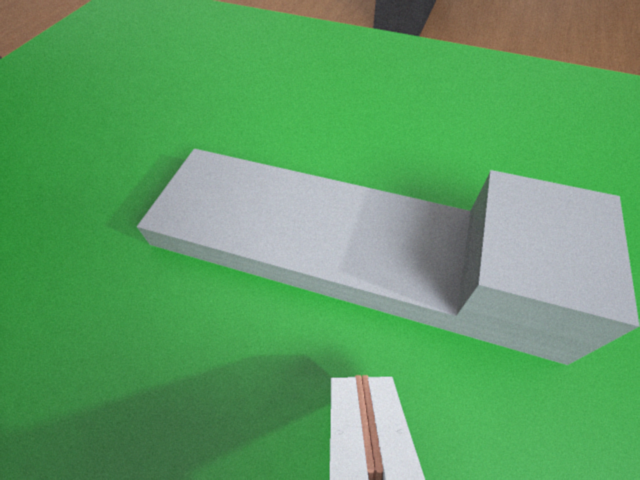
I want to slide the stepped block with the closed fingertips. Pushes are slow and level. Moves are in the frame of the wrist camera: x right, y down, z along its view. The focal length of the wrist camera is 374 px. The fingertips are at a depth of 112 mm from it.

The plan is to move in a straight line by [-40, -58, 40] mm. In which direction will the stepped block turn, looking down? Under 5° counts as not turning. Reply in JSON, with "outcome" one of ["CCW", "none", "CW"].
{"outcome": "CW"}
